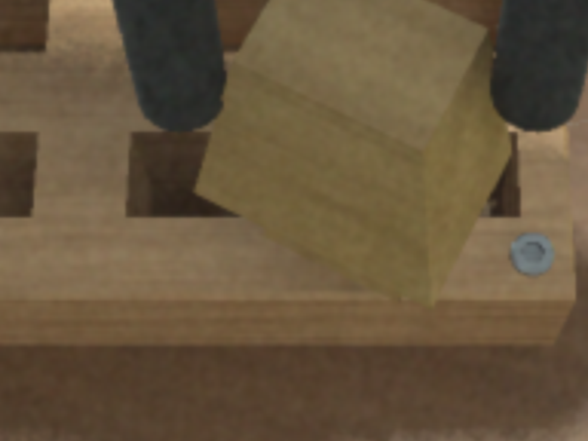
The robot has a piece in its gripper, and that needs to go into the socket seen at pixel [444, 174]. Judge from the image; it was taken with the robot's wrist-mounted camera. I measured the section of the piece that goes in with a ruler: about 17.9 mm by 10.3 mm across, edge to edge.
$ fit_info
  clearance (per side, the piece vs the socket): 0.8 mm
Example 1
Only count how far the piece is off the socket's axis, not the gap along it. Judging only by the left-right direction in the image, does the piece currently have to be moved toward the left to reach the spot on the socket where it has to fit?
No
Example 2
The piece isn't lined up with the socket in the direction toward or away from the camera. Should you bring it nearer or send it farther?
Farther
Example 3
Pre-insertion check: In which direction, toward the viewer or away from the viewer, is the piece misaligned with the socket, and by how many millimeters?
Toward the viewer, 12 mm
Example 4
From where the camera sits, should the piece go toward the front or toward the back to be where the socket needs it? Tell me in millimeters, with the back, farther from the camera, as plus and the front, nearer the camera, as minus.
+12 mm
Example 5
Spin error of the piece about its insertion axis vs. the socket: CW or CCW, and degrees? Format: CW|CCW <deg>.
CW 27
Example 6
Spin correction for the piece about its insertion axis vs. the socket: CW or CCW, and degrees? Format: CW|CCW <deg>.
CCW 27
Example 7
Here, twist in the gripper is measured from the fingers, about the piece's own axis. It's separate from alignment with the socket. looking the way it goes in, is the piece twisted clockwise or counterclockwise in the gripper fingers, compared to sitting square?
clockwise
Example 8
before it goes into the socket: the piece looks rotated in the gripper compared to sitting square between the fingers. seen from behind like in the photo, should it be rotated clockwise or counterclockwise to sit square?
counterclockwise
